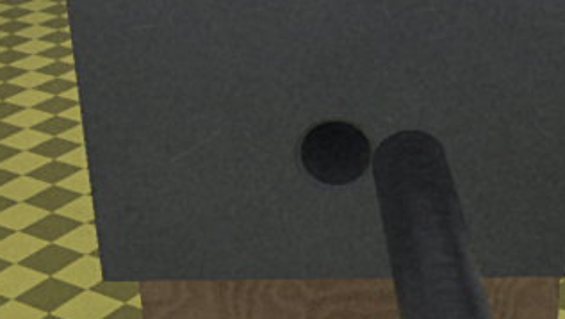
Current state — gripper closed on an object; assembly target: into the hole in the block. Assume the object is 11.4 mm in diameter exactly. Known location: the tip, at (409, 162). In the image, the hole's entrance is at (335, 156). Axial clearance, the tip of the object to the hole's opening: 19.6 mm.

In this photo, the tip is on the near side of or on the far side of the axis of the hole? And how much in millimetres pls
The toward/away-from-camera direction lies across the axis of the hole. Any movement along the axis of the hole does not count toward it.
8.8 mm to the near side
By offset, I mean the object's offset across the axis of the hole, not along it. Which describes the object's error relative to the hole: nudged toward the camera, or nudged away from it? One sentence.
It's nudged toward the camera.
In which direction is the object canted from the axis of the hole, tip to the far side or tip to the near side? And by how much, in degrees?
5° to the near side
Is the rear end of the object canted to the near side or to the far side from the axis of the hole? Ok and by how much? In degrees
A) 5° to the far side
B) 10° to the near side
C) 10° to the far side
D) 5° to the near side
A
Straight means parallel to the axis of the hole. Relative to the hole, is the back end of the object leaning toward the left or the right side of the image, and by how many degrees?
Toward the right side, 7 degrees
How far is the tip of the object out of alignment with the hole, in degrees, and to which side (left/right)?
7 degrees, left
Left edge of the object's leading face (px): (371, 163)
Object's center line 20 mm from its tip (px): (427, 237)
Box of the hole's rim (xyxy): [300, 123, 371, 187]
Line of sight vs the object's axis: 31°
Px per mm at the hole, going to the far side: 5.4
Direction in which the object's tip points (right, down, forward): [-0.13, -0.49, 0.86]
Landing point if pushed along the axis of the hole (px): (408, 111)
